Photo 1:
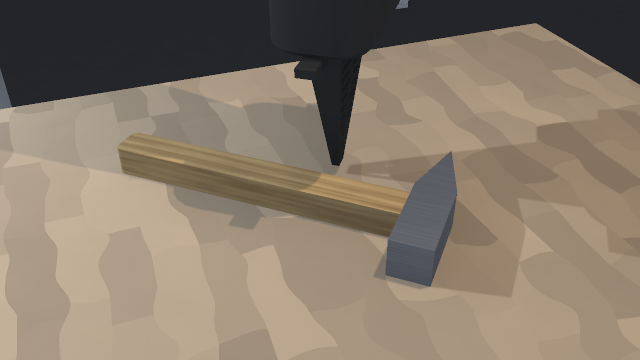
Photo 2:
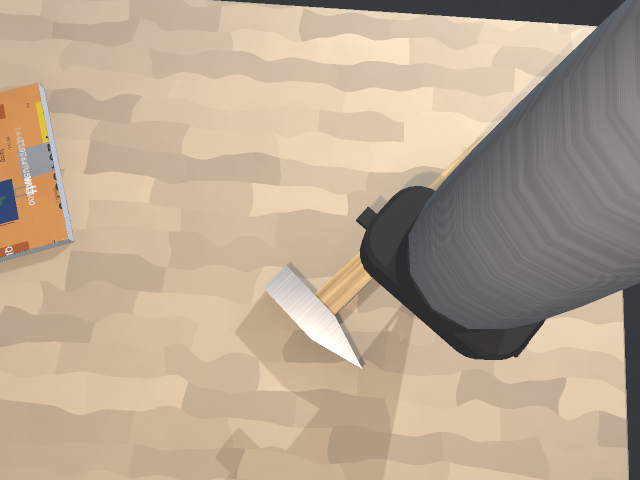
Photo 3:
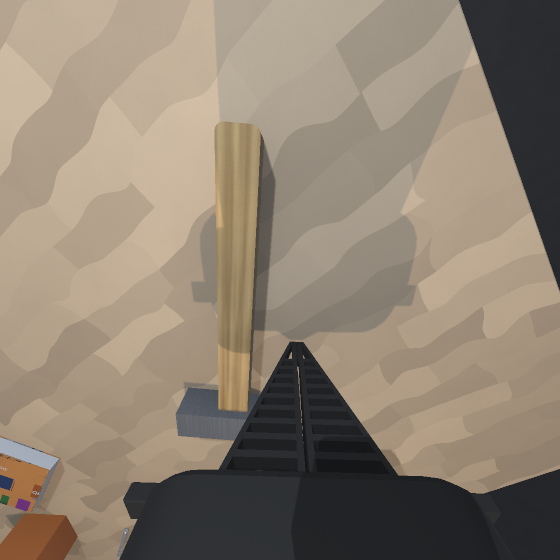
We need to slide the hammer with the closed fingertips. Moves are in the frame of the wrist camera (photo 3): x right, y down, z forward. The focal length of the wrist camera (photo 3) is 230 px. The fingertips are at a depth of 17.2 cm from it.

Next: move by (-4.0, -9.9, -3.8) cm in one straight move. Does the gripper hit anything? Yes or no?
Yes

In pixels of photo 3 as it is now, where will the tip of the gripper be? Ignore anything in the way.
(232, 192)

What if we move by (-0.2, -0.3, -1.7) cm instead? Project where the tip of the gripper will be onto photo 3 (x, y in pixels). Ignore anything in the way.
(295, 347)

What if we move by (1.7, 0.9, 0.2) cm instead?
(319, 356)

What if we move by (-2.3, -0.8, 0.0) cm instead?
(265, 333)
